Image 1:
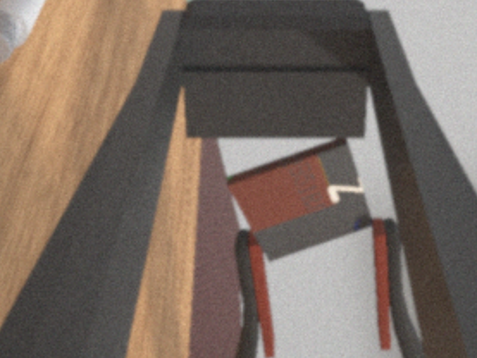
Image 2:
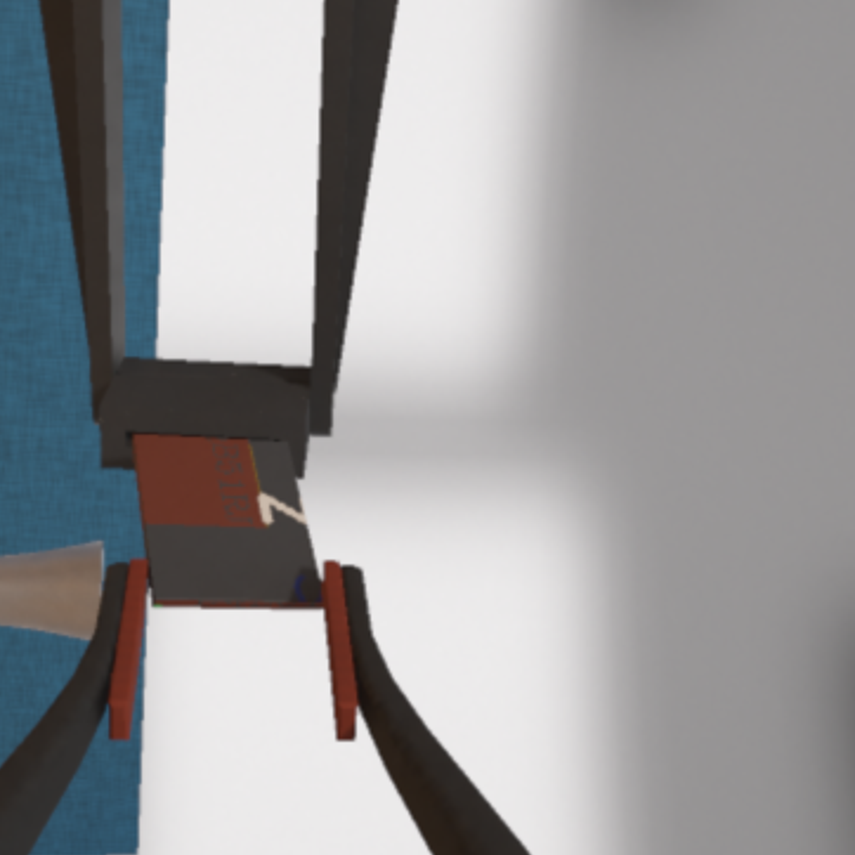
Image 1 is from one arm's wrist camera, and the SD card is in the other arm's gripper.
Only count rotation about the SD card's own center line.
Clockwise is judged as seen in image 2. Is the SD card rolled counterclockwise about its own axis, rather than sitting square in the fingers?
No

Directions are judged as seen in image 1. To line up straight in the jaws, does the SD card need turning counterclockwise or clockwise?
Clockwise

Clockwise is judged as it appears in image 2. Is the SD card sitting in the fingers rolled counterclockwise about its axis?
No
